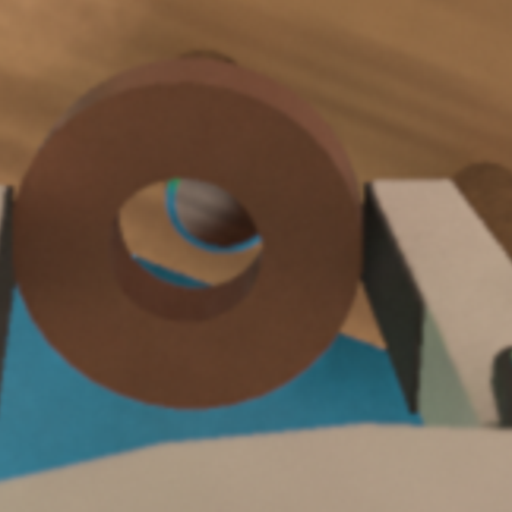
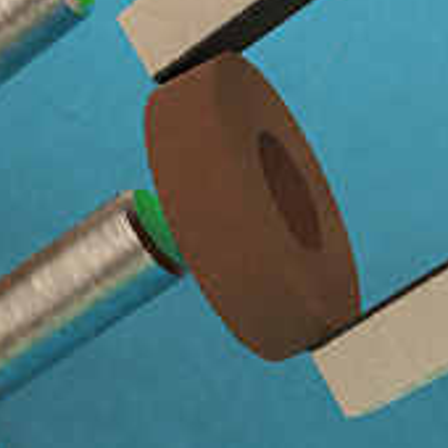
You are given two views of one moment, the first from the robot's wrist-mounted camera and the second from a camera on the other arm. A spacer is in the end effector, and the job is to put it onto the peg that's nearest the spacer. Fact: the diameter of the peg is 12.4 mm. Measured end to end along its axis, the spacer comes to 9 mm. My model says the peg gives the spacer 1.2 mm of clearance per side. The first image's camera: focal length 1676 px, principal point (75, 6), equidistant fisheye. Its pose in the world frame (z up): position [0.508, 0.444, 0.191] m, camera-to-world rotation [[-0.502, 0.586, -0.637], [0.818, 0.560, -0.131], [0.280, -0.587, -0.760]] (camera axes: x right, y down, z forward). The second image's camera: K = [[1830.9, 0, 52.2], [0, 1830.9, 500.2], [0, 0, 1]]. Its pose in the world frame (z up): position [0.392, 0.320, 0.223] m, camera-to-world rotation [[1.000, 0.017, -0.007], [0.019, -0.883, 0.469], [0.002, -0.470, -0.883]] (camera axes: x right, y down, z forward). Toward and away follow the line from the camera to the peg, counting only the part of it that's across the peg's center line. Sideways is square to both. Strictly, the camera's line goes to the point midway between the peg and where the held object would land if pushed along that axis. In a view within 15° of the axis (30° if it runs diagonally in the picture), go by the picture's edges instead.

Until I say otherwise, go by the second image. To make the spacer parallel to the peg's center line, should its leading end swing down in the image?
yes
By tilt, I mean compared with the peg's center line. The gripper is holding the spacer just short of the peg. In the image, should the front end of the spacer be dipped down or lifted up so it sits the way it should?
down
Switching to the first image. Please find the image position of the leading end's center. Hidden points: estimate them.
(193, 220)
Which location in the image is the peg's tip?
(225, 200)
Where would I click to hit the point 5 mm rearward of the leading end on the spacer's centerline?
(188, 237)
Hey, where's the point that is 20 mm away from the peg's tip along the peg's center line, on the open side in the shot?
(240, 266)
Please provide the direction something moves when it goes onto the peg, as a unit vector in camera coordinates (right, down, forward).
[0.02, -0.19, 0.98]
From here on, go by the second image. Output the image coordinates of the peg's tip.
(162, 227)
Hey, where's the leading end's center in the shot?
(221, 225)
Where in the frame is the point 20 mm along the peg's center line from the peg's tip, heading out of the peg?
(305, 127)
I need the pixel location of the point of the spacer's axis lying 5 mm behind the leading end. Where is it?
(260, 206)
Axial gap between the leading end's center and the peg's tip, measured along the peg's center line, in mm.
6.2 mm
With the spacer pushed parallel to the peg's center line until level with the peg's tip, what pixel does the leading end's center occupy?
(178, 254)
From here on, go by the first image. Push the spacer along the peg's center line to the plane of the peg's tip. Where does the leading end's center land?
(190, 201)
